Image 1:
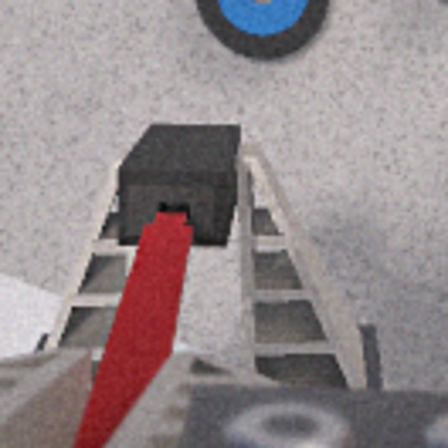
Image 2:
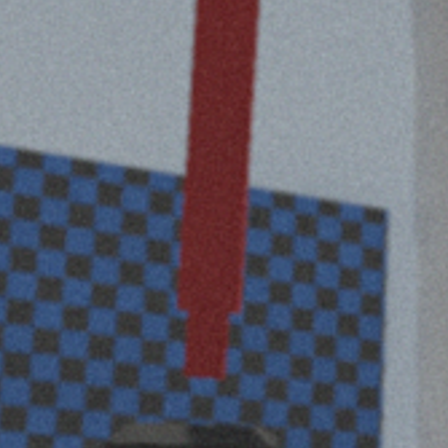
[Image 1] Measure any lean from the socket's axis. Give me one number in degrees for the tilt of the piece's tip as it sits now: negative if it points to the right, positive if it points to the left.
+3°
